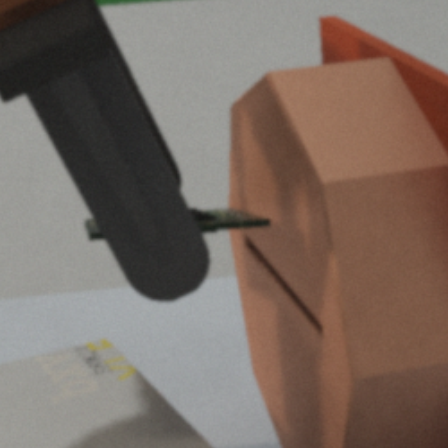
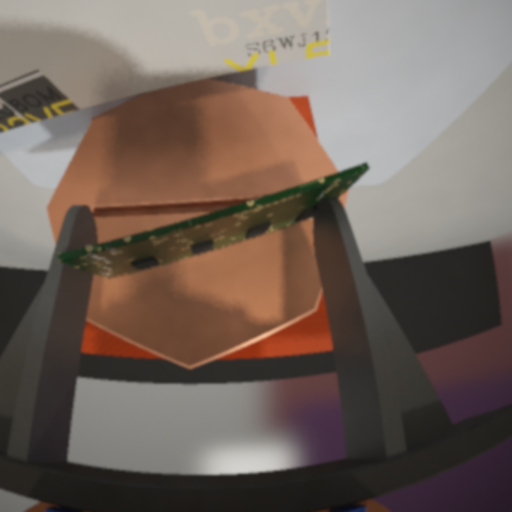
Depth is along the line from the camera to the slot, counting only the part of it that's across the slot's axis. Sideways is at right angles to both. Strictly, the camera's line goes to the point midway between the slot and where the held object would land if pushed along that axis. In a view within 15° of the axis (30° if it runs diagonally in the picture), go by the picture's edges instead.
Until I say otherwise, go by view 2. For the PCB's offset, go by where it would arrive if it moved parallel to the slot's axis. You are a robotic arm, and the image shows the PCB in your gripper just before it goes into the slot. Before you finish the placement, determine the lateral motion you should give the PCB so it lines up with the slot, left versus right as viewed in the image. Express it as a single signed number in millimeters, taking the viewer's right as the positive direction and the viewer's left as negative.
-2.2 mm

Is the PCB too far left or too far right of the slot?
right

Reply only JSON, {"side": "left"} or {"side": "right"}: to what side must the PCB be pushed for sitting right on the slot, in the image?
{"side": "left"}

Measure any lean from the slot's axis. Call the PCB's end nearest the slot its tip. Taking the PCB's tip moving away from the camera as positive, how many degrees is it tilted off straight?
4°

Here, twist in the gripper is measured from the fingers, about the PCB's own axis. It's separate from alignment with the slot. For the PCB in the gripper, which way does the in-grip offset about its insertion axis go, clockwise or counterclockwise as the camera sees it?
counterclockwise

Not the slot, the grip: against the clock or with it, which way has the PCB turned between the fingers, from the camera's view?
against

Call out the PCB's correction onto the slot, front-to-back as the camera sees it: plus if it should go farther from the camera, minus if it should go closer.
+16.1 mm

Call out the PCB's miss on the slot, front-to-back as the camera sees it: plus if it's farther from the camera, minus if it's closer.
-16.1 mm

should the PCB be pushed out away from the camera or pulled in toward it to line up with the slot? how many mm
pushed out away from the camera, 16.1 mm

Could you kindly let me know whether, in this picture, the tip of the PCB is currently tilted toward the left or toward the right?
The tip is tilted toward the left.

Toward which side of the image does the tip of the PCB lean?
Left

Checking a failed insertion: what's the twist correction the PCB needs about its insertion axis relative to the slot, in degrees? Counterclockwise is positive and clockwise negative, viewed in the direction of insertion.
-15°

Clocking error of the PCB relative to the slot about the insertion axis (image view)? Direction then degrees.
CCW 15 deg

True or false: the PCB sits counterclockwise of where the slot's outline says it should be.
True.
